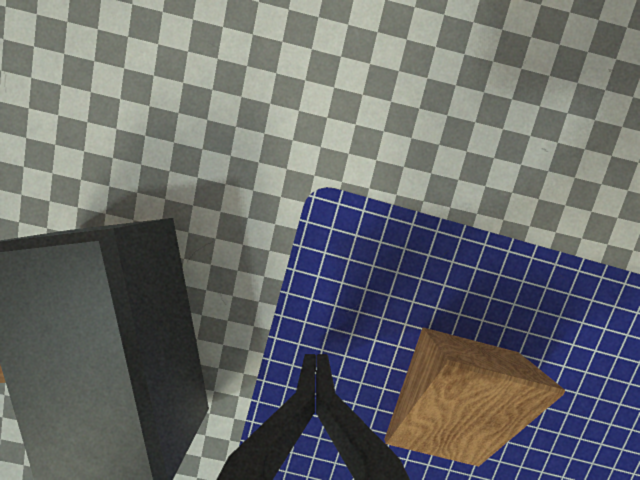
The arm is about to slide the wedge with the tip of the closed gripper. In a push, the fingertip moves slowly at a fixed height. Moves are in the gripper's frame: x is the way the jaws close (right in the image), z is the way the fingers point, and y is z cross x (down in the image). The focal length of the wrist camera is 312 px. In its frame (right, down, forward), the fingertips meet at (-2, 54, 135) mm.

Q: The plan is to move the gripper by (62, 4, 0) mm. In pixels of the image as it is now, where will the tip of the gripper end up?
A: (458, 375)

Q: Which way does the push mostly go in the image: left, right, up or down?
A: right

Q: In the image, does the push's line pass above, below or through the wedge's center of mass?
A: Above it

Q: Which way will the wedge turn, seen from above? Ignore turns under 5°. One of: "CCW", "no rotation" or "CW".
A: CW

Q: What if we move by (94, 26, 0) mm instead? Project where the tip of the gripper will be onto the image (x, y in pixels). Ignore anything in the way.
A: (524, 421)

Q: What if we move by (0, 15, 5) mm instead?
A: (315, 388)

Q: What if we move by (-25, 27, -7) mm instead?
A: (255, 432)
